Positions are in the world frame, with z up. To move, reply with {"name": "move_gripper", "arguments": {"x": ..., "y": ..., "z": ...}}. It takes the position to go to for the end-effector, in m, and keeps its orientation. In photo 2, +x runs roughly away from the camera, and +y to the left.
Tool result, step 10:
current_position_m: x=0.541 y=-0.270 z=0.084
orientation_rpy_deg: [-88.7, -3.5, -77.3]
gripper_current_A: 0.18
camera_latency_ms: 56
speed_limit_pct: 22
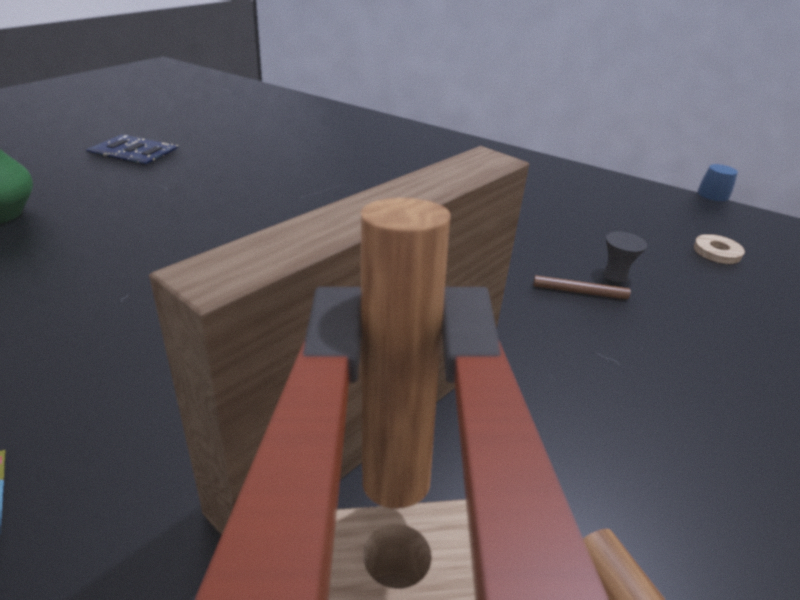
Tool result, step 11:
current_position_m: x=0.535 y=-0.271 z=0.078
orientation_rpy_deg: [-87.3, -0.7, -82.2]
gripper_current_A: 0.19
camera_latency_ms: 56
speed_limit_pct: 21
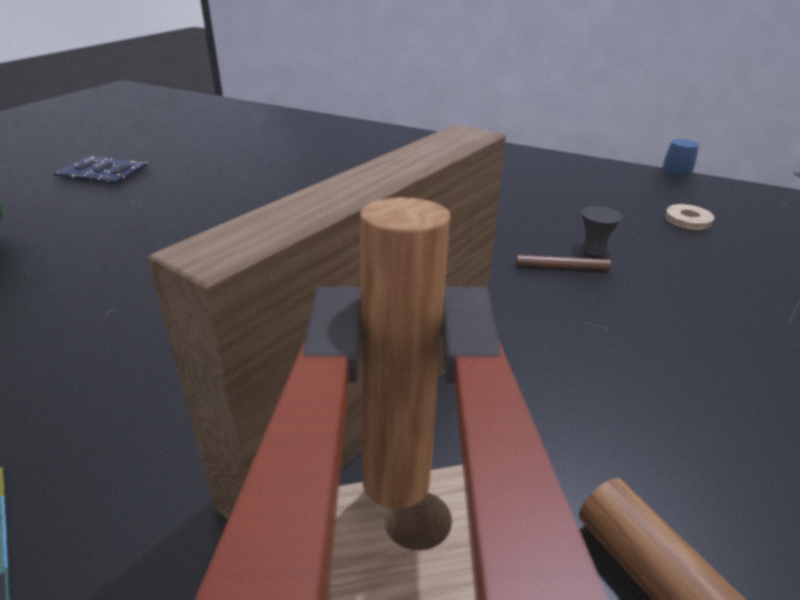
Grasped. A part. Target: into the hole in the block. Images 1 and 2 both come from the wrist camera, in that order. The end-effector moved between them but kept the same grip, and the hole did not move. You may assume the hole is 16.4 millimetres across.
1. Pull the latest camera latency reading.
56 ms

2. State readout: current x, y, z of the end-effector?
x=0.535 y=-0.271 z=0.078
